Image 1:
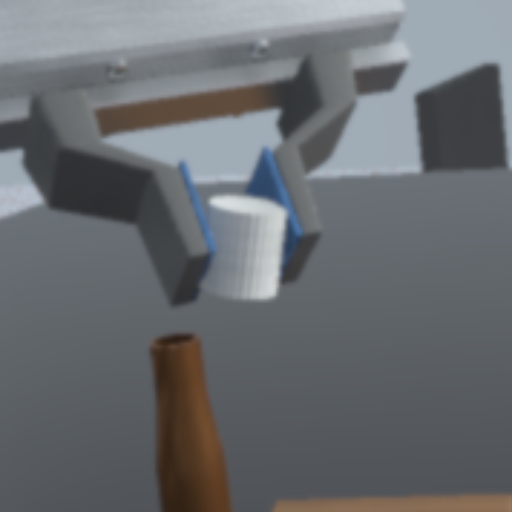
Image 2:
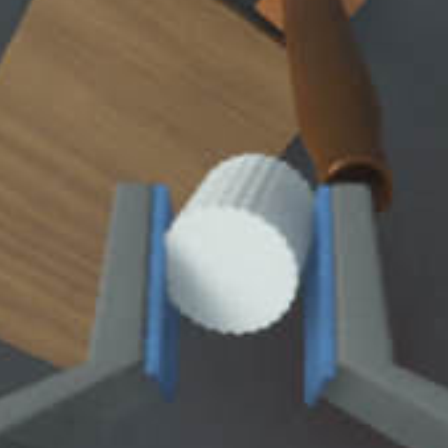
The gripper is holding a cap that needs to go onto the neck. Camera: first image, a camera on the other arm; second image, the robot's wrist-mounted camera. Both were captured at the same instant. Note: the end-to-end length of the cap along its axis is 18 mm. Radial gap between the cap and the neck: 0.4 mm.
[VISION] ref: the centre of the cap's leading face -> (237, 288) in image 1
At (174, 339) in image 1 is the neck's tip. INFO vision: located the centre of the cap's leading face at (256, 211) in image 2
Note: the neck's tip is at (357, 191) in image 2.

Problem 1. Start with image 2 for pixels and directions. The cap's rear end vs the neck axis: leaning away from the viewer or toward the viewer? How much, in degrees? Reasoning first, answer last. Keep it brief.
Leading end at (256, 211)
10 mm back along its center line: (241, 242)
If it were straight, that would be at (257, 251)
The difference has a component of 10.0 px toward the viewer
At about 6.67 px/mm, that's 10.0 / 6.67 = 1.5 mm
Its rear end leans asin(1.5 / 10) = 9° that way, so its leading end points away from the viewer
Answer: toward, 9 degrees
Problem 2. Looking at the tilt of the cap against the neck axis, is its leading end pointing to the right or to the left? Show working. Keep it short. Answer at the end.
Leading end at (256, 211)
10 mm back along its center line: (241, 242)
If it were straight, that would be at (257, 251)
The difference has a component of 14.1 px to the left
At about 7.85 px/mm, that's 14.1 / 7.85 = 1.8 mm
Its rear end leans asin(1.8 / 10) = 10° that way, so its leading end points to the right
Answer: right
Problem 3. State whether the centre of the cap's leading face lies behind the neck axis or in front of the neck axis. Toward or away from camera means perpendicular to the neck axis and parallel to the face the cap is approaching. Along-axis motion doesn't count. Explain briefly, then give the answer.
Image 2: leading end at (256, 211), neck at (357, 191)
Image 1: leading end at (237, 288), neck at (174, 339)
Let g be the gap along the axis, d the offset away from image 2's camera, and s the offset to the right in image 2
s ≈ -14.6 mm
In image 2 it looks -0.9 mm out along the axis: 0.49 g + 0.86 d + 0.11 s = -0.9
In image 1 it looks 9.0 mm out along the axis: 0.97 g + 0.23 d - 0.11 s = 9.0
Solving: g = 8.6 mm, d = -4.1 mm
Answer: in front
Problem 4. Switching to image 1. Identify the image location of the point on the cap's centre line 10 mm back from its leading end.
(243, 243)
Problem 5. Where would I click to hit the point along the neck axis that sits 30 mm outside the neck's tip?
(156, 202)
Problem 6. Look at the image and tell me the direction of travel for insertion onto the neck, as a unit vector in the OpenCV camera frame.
[0.12, 0.98, 0.14]
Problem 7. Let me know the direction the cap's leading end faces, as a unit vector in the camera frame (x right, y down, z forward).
[-0.12, 0.98, 0.17]
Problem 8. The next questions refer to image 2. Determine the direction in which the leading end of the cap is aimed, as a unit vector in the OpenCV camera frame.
[0.21, -0.45, 0.87]
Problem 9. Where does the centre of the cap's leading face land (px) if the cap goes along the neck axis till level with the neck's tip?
(256, 182)
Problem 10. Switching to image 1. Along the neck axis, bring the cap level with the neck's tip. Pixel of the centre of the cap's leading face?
(242, 326)
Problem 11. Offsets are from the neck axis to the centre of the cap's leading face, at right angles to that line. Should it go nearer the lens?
Yes
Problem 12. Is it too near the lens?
No
